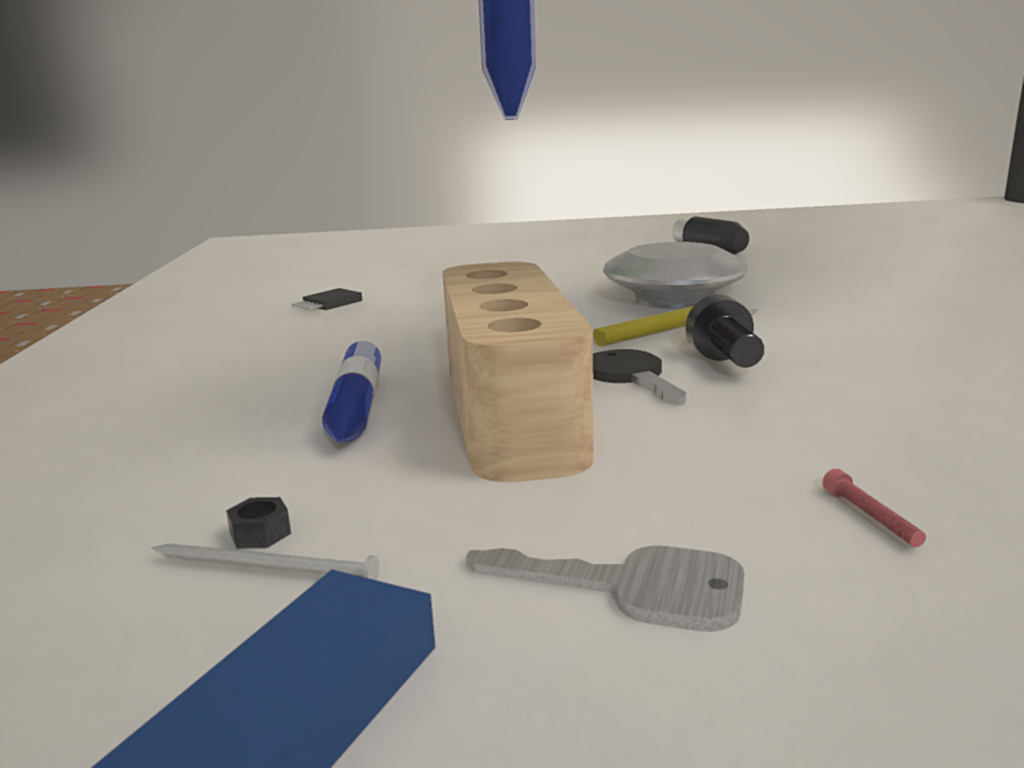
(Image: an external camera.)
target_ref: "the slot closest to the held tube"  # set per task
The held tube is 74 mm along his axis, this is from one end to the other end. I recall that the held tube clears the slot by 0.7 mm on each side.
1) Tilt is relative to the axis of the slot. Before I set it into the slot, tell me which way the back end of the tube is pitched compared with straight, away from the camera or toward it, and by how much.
Toward the camera by 2.3°
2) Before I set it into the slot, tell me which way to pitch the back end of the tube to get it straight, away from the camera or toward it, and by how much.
Away from the camera by 2.3°
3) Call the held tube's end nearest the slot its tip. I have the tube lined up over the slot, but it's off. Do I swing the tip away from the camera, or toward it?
Toward the camera.
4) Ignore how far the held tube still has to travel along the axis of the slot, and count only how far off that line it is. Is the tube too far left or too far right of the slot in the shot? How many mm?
Right, 1 mm
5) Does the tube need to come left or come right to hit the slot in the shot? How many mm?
Left, 1 mm
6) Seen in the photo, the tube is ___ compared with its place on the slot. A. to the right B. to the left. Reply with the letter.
A
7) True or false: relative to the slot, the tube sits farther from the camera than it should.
True
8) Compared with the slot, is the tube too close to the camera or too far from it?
Too far
